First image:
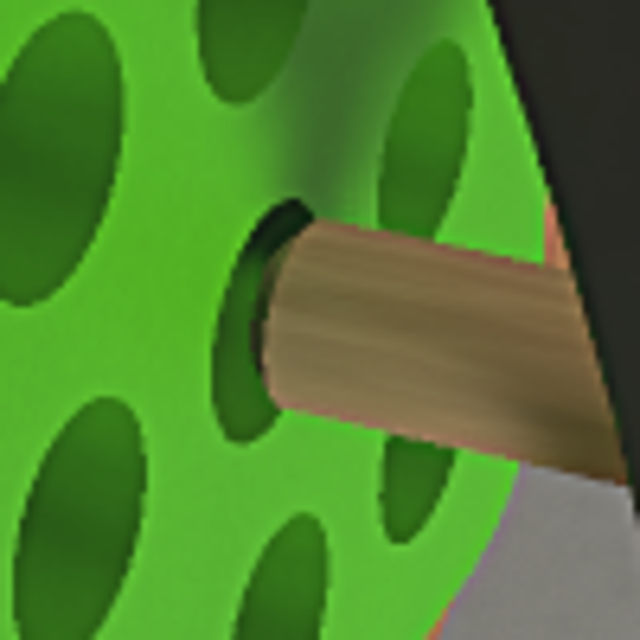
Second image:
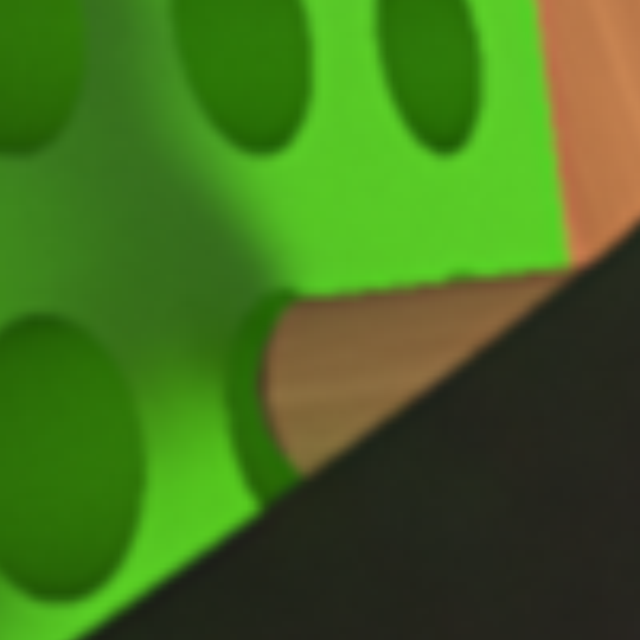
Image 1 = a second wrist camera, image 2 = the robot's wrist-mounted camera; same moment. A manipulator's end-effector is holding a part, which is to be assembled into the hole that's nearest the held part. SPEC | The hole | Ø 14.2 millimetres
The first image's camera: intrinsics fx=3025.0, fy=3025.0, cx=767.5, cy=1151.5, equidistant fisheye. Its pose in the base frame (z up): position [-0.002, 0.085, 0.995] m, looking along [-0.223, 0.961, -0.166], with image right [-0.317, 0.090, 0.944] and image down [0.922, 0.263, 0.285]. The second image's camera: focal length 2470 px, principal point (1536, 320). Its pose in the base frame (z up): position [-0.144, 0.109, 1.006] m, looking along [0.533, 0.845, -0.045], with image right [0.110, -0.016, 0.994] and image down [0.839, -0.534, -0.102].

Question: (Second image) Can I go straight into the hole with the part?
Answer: Yes. It's lined up and straight, so push it straight in.
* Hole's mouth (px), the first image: (268, 322)
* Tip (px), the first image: (279, 308)
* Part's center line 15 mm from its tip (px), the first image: (529, 362)
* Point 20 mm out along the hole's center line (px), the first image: (603, 399)
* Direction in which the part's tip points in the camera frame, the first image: [-0.95, -0.27, 0.16]
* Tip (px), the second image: (295, 394)
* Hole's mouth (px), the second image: (297, 412)
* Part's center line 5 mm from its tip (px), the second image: (380, 384)
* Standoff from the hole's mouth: 0.2 mm
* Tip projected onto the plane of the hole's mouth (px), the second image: (292, 394)
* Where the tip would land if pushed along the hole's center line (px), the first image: (276, 307)
